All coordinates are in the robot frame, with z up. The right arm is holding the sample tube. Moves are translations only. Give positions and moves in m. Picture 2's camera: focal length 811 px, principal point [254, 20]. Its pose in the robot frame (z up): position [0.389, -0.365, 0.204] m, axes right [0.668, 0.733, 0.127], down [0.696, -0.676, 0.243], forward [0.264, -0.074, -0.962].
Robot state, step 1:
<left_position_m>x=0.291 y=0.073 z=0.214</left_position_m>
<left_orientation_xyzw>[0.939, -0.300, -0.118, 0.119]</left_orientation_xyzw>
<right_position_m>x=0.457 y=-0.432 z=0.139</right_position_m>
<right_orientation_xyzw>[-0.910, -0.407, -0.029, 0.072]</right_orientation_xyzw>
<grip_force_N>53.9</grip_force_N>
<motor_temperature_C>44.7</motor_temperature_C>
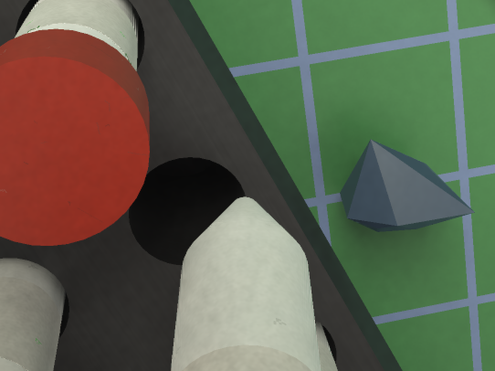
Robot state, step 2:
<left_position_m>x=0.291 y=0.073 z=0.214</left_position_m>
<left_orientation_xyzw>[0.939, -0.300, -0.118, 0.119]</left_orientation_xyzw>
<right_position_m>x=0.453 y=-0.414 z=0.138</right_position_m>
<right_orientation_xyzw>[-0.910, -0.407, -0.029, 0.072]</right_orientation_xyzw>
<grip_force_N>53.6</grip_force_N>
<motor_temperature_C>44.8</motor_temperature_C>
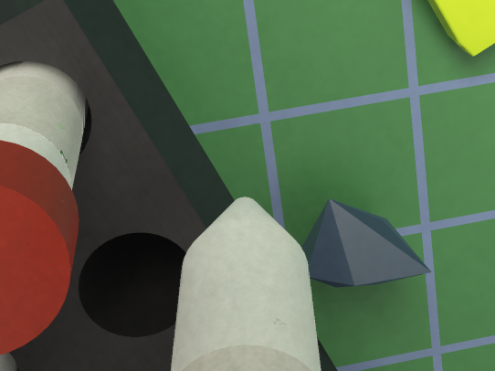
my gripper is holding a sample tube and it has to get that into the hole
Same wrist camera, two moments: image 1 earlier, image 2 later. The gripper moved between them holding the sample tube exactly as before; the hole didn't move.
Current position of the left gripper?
x=0.291 y=0.073 z=0.214
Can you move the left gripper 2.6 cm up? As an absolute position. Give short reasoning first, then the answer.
Now at x=0.291 y=0.073 z=0.214
Move by x=0.000 y=0.000 z=0.026
x: 0.291 + 0.000 = 0.291
y: 0.073 + 0.000 = 0.073
z: 0.214 + 0.026 = 0.240
=> x=0.291 y=0.073 z=0.240
